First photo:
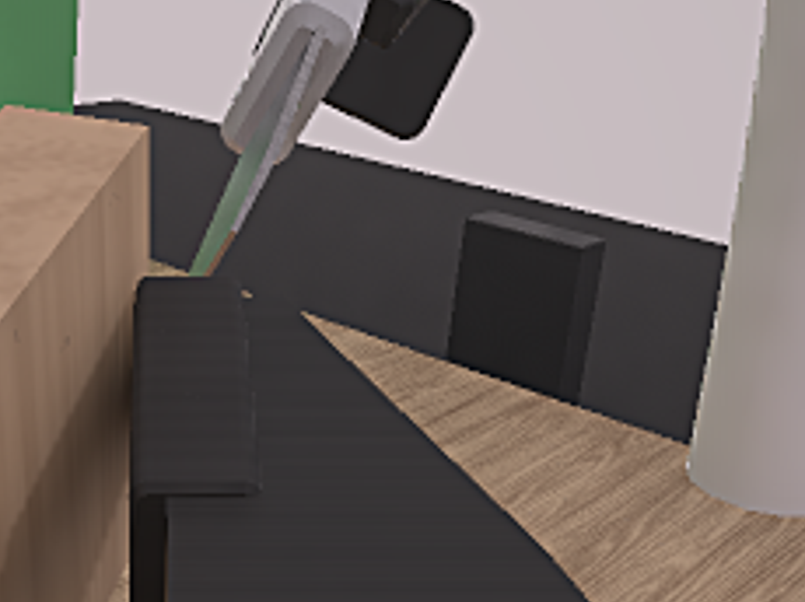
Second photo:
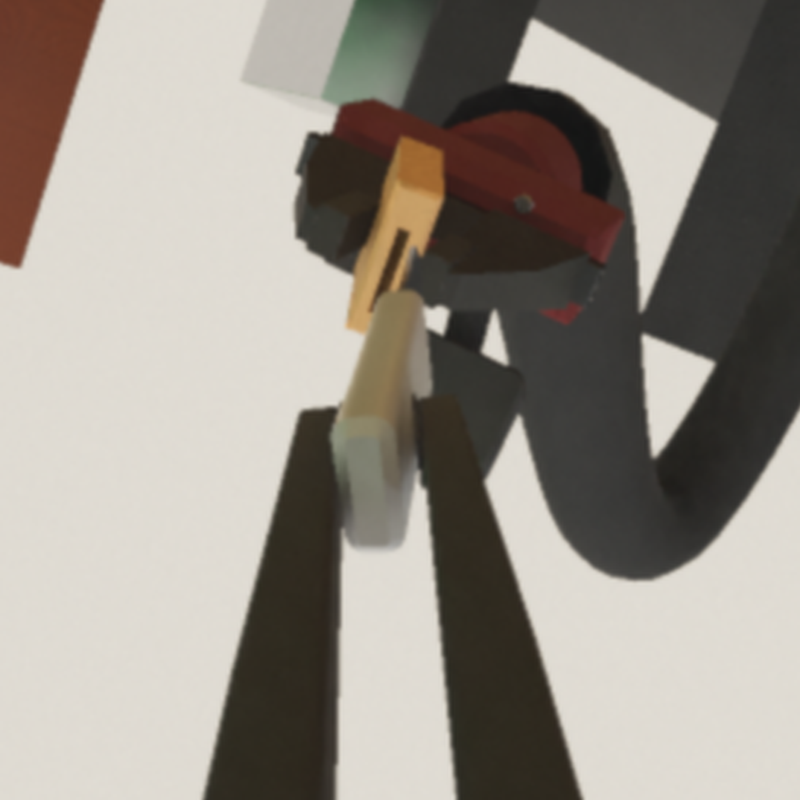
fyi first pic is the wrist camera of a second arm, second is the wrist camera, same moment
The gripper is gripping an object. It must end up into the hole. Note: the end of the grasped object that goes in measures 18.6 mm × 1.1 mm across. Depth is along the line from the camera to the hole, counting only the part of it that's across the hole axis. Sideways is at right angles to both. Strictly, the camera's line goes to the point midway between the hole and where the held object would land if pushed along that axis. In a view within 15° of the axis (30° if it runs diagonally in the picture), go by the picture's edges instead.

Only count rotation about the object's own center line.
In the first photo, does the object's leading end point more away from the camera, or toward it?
Toward

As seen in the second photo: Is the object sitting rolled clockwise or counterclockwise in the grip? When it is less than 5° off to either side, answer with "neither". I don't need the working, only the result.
neither

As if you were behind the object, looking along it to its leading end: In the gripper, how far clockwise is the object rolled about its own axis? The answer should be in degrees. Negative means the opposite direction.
0

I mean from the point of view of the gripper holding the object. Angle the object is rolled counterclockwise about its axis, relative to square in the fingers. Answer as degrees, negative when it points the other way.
0
